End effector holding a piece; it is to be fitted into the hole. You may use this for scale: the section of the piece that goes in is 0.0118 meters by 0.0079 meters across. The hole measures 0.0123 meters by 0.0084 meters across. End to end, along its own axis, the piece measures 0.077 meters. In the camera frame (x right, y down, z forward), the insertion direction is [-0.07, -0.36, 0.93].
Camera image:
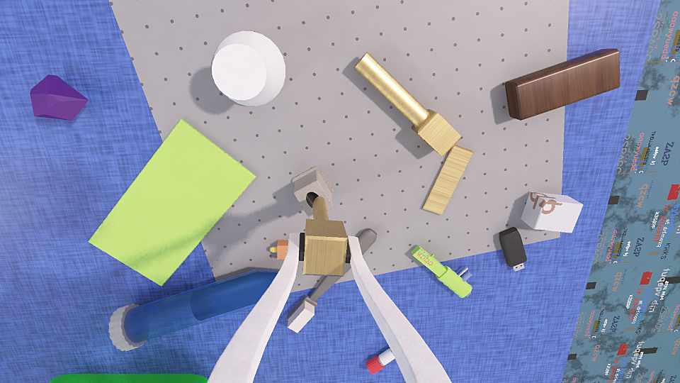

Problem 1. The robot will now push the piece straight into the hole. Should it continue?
Not yet. Swing the piece's rear end 8° away from the camera, pivoting on its tip. Twist it 34° counterclockwise, as seen from its rear end. Shift the piece 3.4 mm left and 1.2 mm toward the camera. Then push it straight in.
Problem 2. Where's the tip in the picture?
(319, 205)
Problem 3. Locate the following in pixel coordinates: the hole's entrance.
(313, 200)
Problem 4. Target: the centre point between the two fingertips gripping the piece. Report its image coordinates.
(323, 237)
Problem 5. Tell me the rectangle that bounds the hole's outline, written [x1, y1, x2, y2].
[306, 191, 321, 209]
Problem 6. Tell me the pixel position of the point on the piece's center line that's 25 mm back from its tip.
(320, 218)
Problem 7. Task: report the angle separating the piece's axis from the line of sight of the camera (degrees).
15
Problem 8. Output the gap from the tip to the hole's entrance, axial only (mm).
5.6
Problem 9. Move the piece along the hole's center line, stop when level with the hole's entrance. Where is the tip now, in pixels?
(319, 202)
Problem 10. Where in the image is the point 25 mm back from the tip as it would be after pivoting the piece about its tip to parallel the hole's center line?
(320, 224)
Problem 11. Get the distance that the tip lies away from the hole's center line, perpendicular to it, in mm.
3.6
